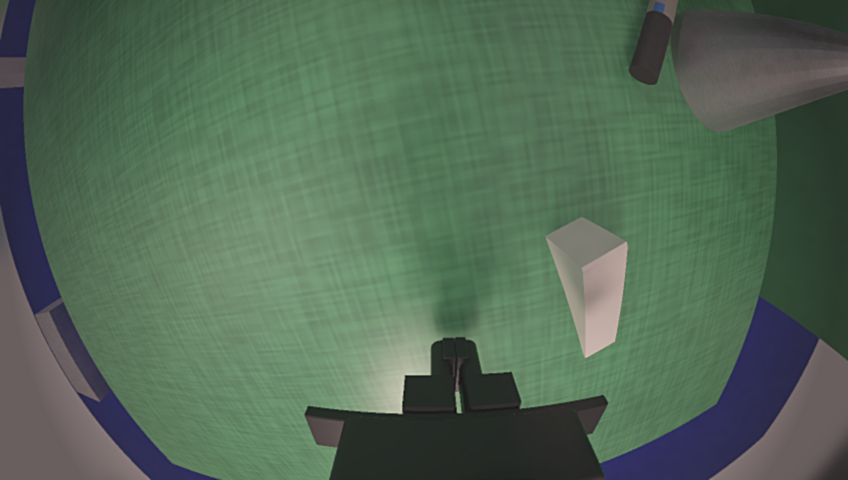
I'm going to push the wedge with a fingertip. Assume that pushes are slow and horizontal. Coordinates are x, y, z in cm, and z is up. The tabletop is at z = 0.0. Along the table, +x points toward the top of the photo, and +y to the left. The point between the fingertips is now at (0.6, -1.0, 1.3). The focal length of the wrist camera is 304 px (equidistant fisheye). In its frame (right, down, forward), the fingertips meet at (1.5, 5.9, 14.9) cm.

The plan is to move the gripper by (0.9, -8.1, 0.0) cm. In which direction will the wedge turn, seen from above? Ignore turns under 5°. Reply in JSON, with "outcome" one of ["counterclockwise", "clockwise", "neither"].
{"outcome": "counterclockwise"}
